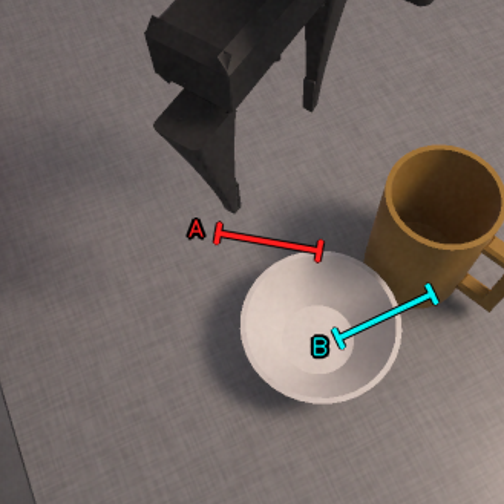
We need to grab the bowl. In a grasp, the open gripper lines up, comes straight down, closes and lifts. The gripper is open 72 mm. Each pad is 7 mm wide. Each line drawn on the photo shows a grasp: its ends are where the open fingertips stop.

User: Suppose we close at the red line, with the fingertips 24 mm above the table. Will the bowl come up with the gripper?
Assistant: No
